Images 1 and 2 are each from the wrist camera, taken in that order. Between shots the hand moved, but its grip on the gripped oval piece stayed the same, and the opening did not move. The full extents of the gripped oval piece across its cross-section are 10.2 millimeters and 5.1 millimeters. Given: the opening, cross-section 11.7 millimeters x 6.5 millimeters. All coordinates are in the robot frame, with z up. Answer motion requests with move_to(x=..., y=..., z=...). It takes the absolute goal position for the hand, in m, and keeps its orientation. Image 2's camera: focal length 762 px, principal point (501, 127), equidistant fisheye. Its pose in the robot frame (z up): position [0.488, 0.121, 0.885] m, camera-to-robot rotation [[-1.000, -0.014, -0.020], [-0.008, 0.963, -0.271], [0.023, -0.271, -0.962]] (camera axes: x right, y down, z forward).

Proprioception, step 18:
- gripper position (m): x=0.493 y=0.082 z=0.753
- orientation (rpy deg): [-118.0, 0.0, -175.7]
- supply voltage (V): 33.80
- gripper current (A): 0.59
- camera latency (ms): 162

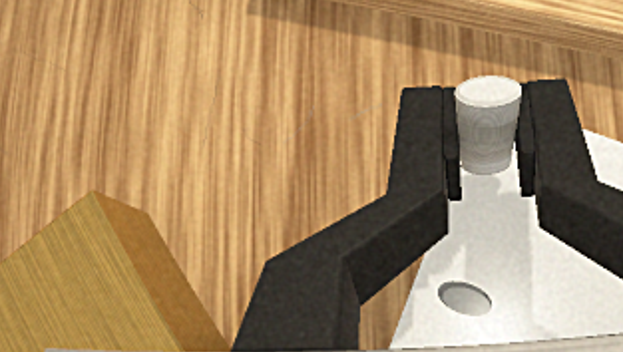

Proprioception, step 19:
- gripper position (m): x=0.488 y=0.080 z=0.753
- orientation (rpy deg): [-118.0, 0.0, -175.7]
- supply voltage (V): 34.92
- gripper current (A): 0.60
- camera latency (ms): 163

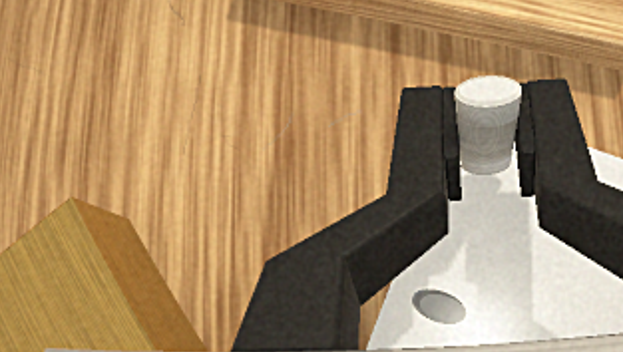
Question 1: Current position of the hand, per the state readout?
x=0.488 y=0.080 z=0.753
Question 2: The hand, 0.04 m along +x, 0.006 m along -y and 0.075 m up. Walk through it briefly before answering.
Now at x=0.488 y=0.080 z=0.753
Move by x=0.040 y=-0.006 z=0.075
x: 0.488 + 0.040 = 0.528
y: 0.080 - 0.006 = 0.074
z: 0.753 + 0.075 = 0.828
=> move_to(x=0.528, y=0.074, z=0.828)
